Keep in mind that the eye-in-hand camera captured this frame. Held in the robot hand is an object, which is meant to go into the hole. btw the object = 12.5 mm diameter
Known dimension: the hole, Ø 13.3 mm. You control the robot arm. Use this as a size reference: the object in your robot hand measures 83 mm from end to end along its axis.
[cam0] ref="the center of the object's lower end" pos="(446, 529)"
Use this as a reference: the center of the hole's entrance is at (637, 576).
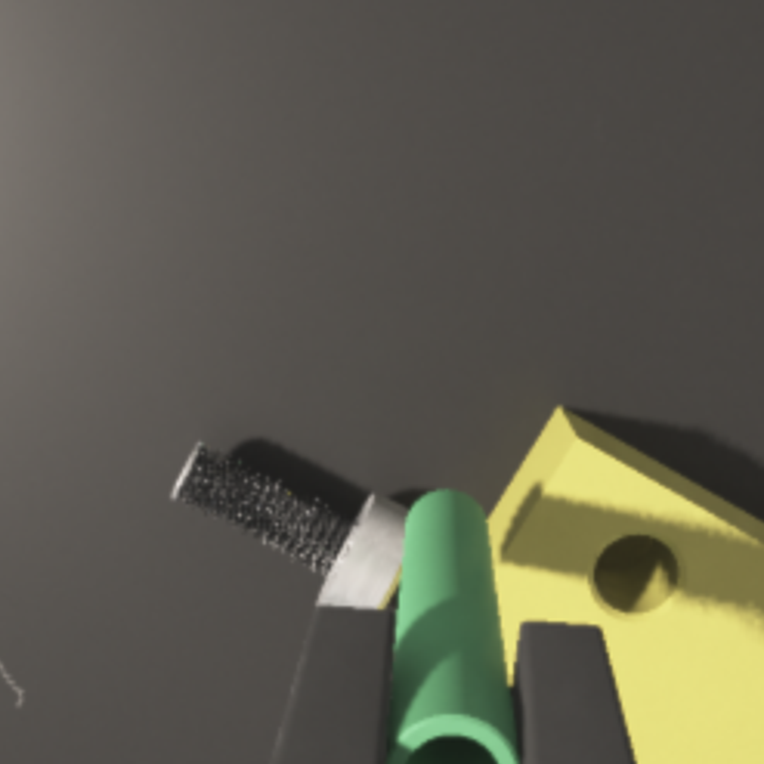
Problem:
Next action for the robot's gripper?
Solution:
Shift the object 25.7 mm to the right and 19.0 mm further from the camera. Then slide it straight in.
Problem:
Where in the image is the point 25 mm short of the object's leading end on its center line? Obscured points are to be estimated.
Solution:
(447, 580)
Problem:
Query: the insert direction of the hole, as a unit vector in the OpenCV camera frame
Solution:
[0.08, -0.26, 0.96]
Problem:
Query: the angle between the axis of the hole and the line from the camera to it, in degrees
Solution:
19.0
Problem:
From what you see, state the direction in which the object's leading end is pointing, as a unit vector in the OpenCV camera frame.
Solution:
[0.09, -0.28, 0.96]
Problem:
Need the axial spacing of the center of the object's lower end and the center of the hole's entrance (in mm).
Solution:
9.7
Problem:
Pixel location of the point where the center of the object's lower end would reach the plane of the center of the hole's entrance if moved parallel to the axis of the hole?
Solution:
(445, 513)
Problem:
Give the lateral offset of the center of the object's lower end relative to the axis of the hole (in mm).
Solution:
32.0
